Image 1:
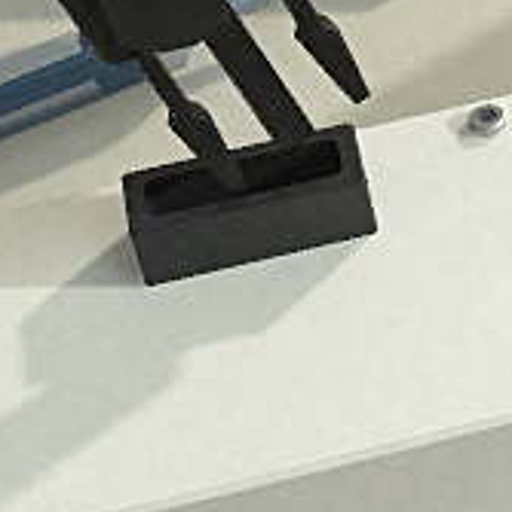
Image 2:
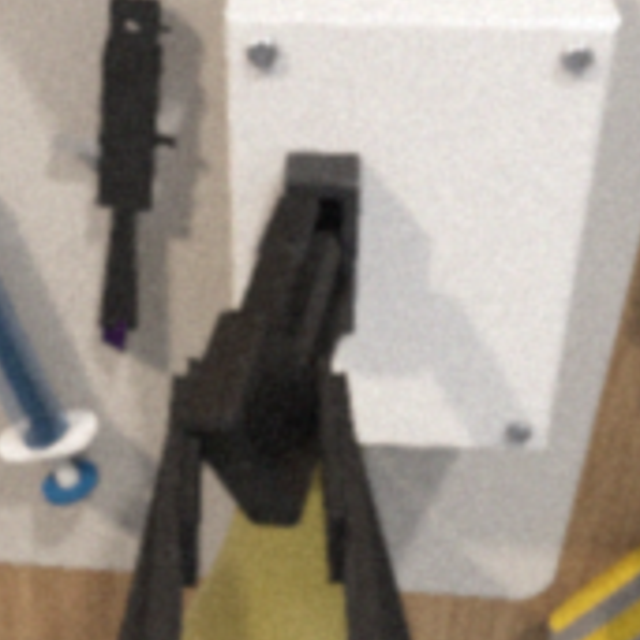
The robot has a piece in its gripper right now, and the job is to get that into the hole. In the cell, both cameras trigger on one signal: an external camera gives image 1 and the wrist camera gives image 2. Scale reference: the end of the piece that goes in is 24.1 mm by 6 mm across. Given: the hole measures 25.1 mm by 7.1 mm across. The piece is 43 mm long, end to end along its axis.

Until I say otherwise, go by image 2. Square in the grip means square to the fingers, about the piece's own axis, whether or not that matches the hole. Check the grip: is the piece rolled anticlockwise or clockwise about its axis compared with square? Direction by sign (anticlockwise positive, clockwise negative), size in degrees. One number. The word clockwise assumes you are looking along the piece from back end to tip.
21
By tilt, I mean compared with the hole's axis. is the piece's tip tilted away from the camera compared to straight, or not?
no
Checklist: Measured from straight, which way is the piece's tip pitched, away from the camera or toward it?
The tip is pitched 18° toward the camera.
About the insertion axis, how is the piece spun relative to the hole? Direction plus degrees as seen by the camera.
CCW 17°
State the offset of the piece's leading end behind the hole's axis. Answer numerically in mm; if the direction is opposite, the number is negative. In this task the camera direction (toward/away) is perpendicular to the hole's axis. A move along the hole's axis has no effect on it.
-8
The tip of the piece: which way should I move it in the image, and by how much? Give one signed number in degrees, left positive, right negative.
12°
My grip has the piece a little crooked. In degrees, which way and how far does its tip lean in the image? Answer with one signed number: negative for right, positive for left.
-12°
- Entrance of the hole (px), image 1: (243, 177)
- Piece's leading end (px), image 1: (294, 135)
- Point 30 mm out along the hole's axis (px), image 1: (195, 5)
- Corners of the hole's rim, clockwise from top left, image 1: (142, 181), (335, 137), (343, 173), (147, 218)
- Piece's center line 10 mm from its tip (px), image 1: (254, 77)
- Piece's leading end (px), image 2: (319, 241)
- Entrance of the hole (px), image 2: (320, 263)
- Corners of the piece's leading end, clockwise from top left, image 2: (277, 194), (314, 193), (357, 284), (322, 285)
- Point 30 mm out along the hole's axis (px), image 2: (314, 382)
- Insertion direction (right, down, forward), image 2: [0.07, -0.60, 0.80]
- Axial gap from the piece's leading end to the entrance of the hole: 5 mm
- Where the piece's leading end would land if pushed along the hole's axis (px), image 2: (320, 223)
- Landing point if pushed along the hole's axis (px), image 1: (301, 163)
